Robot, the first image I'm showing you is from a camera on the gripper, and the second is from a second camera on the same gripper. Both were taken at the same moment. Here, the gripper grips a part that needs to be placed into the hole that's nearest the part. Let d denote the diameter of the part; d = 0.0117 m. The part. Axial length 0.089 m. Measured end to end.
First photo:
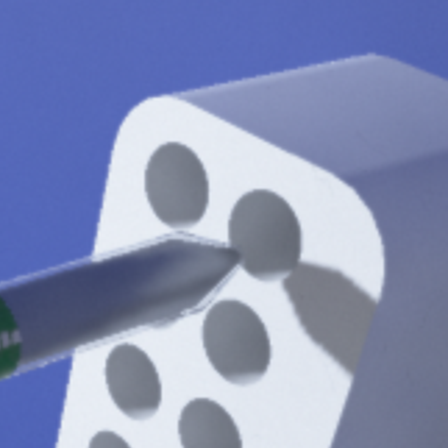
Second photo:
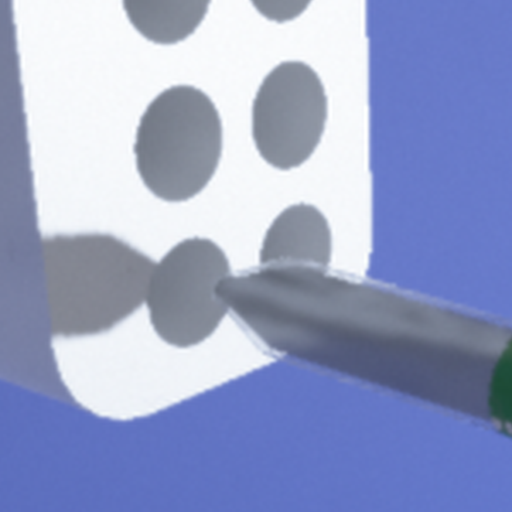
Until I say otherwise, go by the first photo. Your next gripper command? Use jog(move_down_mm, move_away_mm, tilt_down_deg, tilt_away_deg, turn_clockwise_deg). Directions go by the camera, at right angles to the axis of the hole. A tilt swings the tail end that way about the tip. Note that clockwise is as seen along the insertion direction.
jog(-1.7, -0.9, -1, 1, 0)
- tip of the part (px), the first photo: [237, 256]
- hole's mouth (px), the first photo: [264, 236]
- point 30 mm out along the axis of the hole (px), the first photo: [103, 280]
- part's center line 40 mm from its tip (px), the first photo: [19, 325]
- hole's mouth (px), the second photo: [191, 292]
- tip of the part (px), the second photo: [218, 287]
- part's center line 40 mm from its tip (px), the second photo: [488, 371]
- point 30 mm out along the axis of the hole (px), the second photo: [387, 352]
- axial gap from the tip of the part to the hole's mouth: 5.0 mm
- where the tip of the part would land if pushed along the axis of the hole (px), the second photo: [188, 277]
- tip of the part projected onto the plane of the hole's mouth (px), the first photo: [262, 248]
